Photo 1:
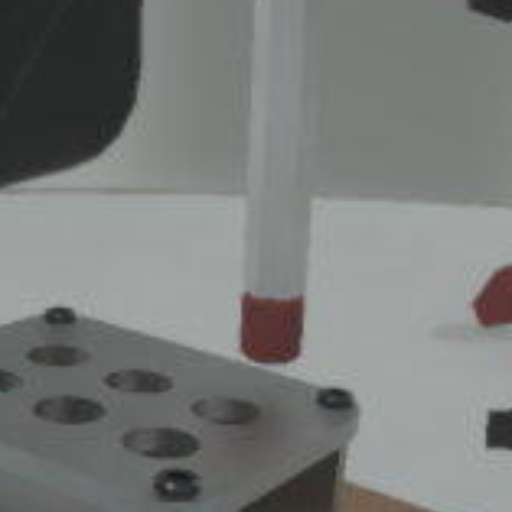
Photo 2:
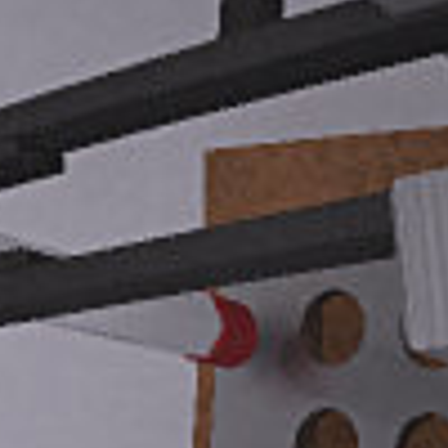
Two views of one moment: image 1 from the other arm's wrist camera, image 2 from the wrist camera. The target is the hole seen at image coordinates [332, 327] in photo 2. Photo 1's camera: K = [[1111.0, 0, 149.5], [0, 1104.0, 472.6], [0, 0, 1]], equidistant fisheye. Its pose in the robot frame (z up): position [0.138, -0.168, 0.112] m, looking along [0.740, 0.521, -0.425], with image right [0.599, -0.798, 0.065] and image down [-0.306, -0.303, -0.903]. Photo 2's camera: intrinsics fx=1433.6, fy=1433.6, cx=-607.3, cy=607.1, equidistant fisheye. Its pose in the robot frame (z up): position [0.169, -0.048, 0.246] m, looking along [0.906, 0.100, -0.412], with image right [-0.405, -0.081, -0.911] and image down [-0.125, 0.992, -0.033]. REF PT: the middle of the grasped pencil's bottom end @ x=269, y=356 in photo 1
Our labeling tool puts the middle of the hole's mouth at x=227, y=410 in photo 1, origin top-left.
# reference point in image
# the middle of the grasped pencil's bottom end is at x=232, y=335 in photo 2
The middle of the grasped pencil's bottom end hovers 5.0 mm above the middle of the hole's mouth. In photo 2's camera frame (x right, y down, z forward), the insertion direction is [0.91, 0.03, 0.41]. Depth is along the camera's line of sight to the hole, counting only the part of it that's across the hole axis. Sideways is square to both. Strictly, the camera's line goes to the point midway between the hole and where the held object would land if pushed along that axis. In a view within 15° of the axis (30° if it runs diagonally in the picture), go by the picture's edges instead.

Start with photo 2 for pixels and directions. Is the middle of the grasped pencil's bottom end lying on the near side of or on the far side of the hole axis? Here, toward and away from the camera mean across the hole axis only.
far side
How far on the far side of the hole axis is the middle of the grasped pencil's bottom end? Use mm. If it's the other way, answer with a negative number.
14.4
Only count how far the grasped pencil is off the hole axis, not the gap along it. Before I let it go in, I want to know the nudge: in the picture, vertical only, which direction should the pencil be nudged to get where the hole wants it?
Up
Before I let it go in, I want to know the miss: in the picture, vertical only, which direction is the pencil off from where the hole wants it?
Down
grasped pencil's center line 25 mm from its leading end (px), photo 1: x=278, y=213
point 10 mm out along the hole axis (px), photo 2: x=301, y=315
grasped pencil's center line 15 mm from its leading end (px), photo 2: x=182, y=321
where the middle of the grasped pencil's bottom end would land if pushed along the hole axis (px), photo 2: x=248, y=340
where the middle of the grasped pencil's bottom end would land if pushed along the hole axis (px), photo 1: x=266, y=383
